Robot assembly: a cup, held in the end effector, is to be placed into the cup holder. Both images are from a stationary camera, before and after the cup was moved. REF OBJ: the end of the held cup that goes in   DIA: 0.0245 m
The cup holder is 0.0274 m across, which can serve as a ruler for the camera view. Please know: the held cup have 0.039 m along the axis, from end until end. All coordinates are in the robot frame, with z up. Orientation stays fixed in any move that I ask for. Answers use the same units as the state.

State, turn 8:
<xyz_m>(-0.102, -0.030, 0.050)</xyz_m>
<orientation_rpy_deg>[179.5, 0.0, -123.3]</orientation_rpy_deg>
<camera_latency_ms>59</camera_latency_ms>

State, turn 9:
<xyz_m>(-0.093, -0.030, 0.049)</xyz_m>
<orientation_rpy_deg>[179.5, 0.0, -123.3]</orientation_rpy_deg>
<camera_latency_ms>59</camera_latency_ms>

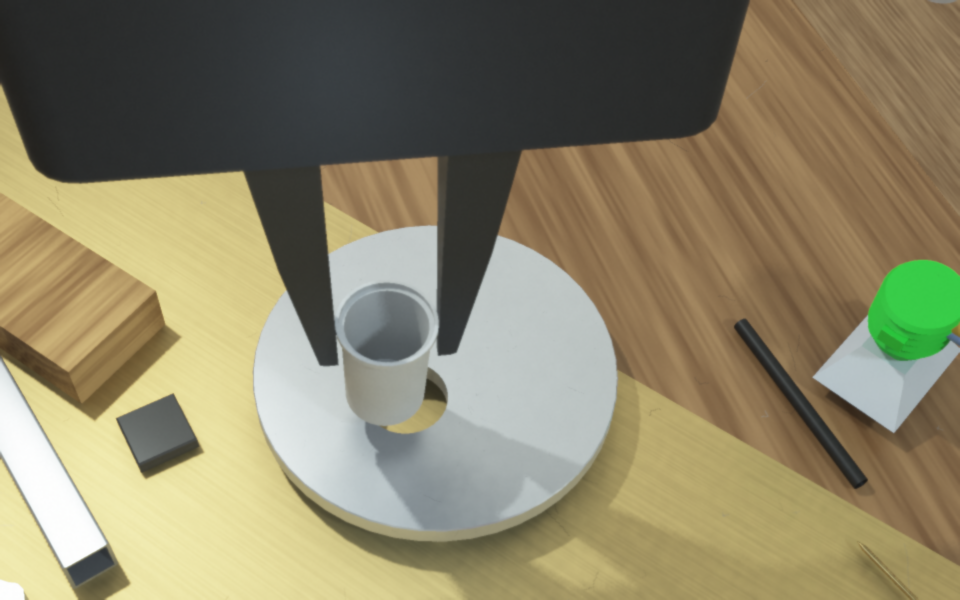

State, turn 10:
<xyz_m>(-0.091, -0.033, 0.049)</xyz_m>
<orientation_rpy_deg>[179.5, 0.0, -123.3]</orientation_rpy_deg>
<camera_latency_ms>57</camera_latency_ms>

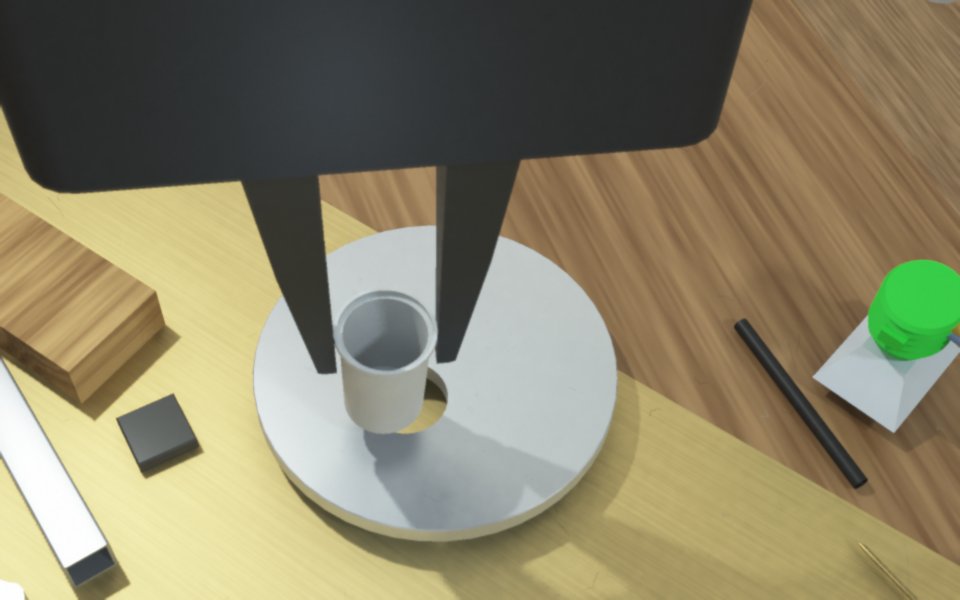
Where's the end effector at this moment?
(-0.091, -0.033, 0.049)

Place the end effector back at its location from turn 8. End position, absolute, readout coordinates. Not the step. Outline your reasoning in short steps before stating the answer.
Now at (-0.091, -0.033, 0.049)
Move by (-0.011, 0.003, 0.001)
x: -0.091 - 0.011 = -0.102
y: -0.033 + 0.003 = -0.030
z: 0.049 + 0.001 = 0.050
So: (-0.102, -0.030, 0.050)
